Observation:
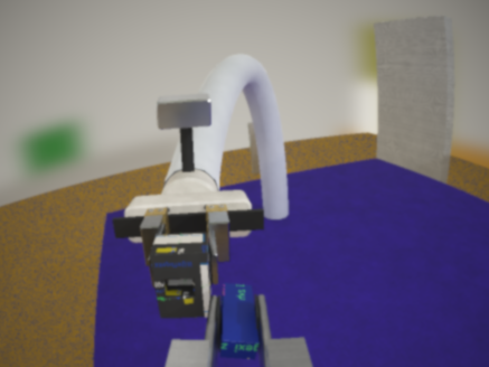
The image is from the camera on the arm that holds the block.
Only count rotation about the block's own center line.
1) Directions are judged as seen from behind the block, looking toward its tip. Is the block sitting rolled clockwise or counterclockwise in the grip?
Clockwise
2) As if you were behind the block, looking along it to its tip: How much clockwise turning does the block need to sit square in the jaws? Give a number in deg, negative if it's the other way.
-8
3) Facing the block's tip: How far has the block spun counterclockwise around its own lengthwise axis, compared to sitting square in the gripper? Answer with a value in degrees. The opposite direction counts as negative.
8
